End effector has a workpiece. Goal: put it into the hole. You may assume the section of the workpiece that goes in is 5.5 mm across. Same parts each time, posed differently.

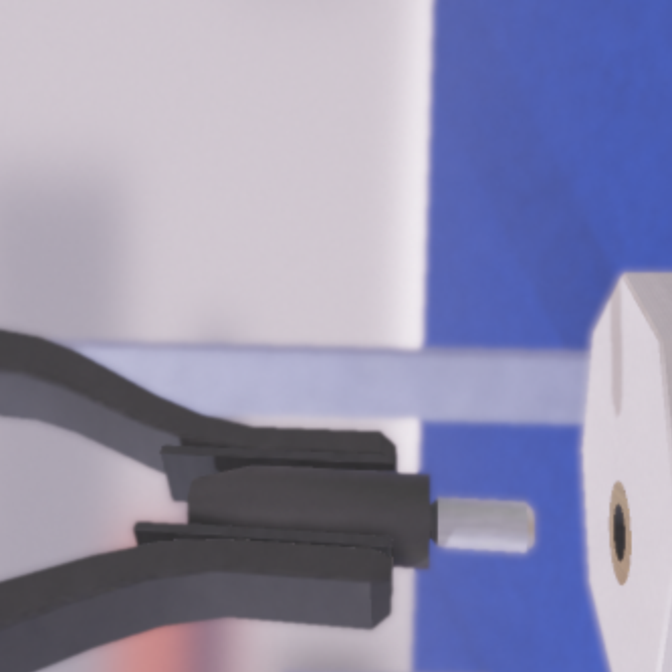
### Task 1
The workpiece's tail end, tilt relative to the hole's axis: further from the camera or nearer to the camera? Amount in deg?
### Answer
0°
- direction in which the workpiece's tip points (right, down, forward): [0.98, 0.01, -0.21]

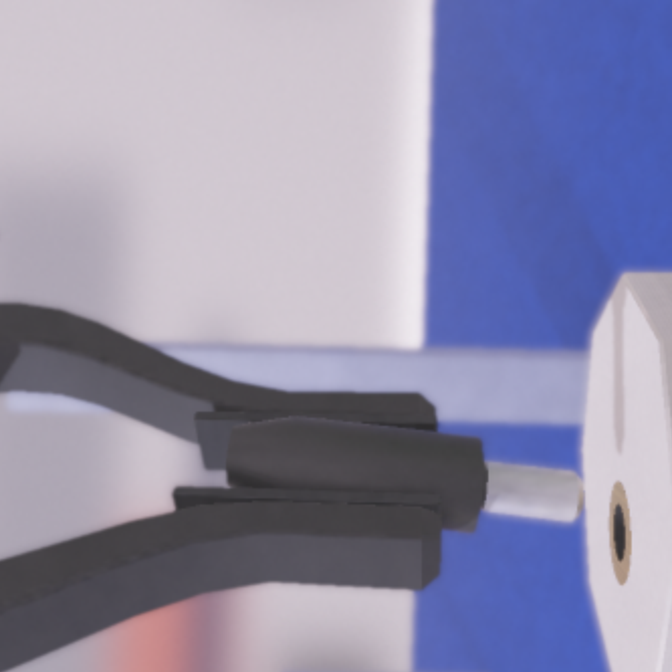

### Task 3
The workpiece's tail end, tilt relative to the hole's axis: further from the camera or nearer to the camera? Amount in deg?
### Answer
nearer, 5°
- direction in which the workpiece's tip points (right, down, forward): [0.98, 0.10, -0.15]

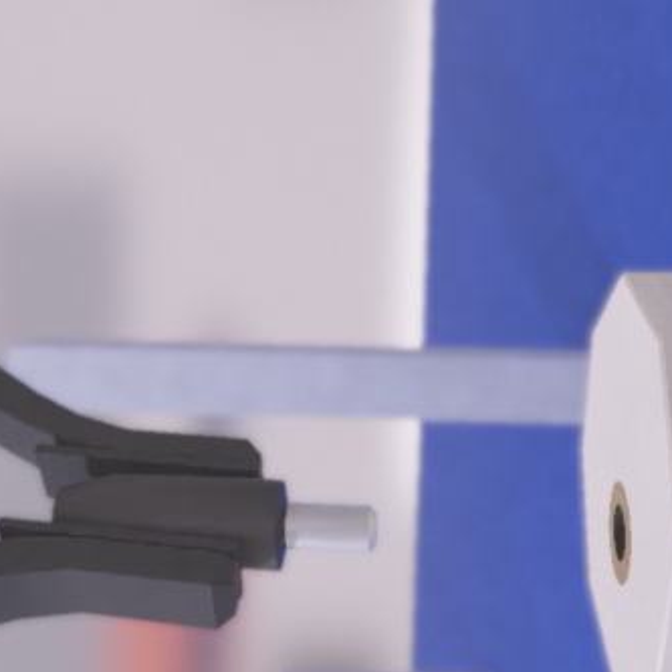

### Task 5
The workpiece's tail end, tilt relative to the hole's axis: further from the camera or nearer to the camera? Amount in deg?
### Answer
nearer, 1°
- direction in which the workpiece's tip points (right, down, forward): [0.98, 0.00, -0.20]

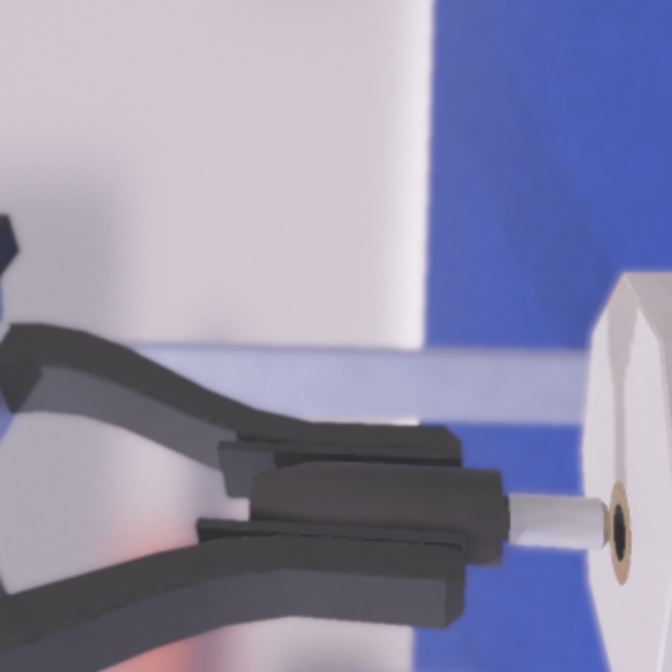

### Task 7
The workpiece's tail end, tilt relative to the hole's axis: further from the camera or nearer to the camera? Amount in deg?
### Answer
0°
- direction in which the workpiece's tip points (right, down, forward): [0.98, 0.01, -0.21]

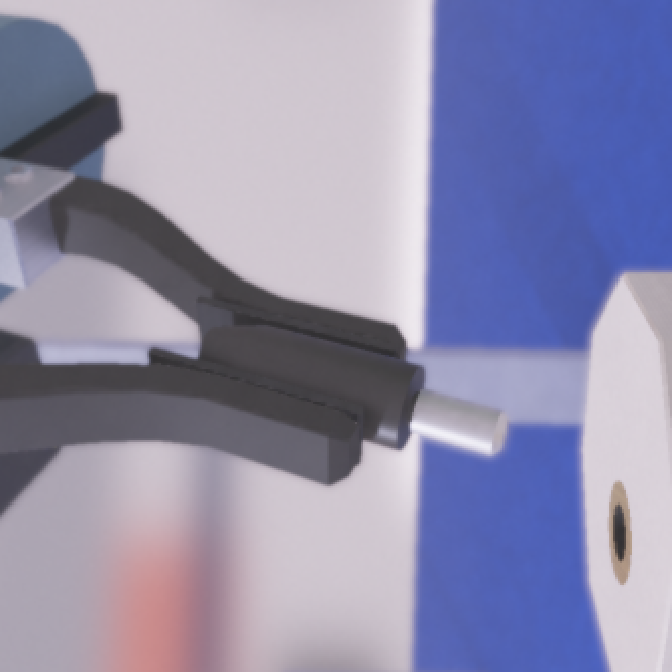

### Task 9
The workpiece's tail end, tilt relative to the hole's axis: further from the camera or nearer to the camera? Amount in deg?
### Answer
further, 10°
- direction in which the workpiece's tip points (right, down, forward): [0.89, 0.23, -0.40]
